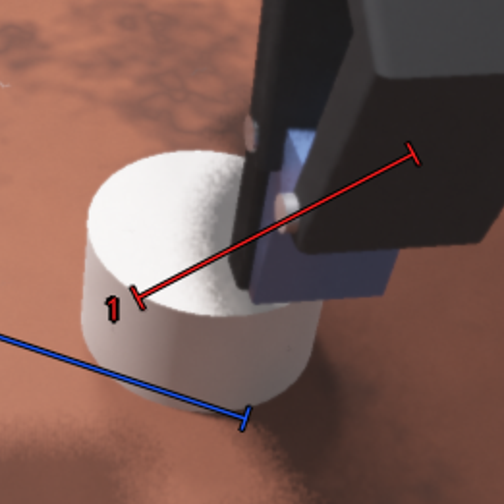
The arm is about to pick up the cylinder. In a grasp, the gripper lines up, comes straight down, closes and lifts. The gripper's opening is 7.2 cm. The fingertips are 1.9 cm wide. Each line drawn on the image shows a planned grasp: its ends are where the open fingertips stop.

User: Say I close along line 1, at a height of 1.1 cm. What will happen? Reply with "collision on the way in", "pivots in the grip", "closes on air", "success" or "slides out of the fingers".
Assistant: collision on the way in
